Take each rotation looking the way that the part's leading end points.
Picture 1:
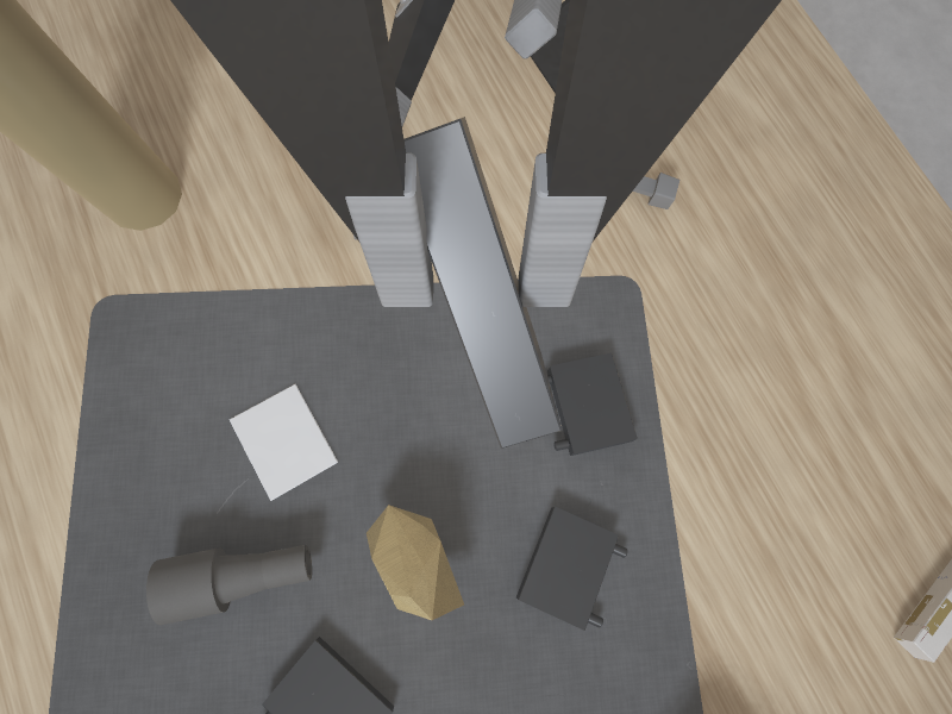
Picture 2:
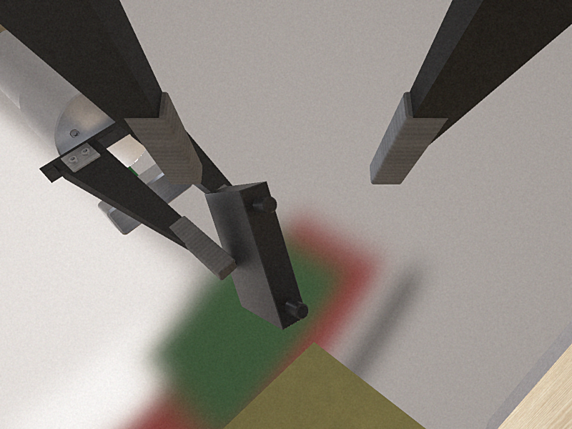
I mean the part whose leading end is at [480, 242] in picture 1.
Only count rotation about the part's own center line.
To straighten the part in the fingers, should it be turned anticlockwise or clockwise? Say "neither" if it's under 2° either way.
clockwise

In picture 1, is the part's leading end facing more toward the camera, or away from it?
away
